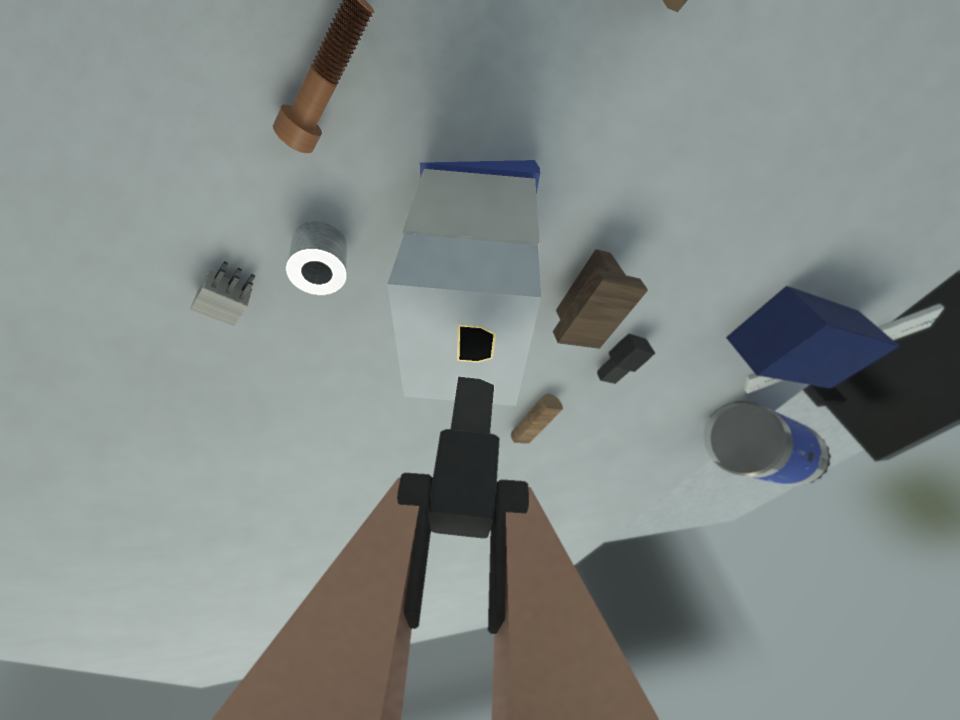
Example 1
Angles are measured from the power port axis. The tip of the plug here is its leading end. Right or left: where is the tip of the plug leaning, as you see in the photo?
right
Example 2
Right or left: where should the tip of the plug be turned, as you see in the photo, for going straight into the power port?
left
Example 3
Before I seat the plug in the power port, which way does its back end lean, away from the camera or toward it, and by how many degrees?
Away from the camera, by 4 degrees.
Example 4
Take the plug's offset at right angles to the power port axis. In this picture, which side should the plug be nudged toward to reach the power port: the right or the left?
It should be nudged toward the left.
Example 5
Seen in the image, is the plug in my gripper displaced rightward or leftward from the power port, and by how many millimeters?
Rightward, 1.0 mm
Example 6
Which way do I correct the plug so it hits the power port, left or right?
left
